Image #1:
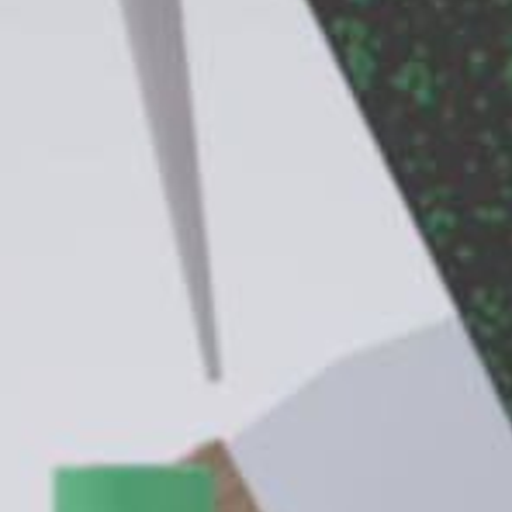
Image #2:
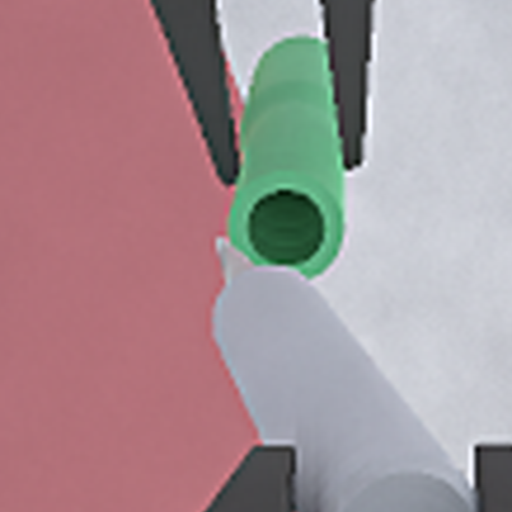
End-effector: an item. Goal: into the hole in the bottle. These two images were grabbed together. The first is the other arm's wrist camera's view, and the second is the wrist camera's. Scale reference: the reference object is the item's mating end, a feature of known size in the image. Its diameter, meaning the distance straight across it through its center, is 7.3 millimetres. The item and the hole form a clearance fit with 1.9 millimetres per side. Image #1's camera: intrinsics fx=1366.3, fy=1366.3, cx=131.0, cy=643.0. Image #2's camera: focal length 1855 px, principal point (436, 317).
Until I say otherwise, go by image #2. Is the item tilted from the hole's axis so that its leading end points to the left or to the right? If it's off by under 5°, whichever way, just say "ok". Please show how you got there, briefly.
Leading end at (221, 242)
50 mm back along its center line: (270, 322)
If it were straight, that would be at (191, 363)
The difference has a component of 70.2 px to the right
At about 9.15 px/mm, that's 70.2 / 9.15 = 7.7 mm
Its tail end leans asin(7.7 / 50) = 9° that way, so its leading end points to the left
=> left
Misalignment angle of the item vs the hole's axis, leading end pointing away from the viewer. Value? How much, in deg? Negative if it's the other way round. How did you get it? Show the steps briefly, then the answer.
Leading end at (221, 242)
50 mm back along its center line: (270, 322)
If it were straight, that would be at (191, 363)
The difference has a component of 51.6 px toward the viewer
At about 8.7 px/mm, that's 51.6 / 8.7 = 5.9 mm
Its tail end leans asin(5.9 / 50) = 7° that way, so its leading end points away from the viewer
=> 7
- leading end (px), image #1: (215, 382)
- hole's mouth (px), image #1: (131, 467)
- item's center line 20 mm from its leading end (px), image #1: (180, 176)
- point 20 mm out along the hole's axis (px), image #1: (131, 265)
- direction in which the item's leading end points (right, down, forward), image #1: [0.18, 0.96, 0.23]
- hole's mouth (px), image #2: (286, 228)
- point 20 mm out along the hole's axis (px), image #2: (281, 268)
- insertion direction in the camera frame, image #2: [-0.05, -0.30, 0.95]
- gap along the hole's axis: 8.6 mm
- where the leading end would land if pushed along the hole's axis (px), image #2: (225, 226)
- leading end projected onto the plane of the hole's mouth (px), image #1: (214, 467)
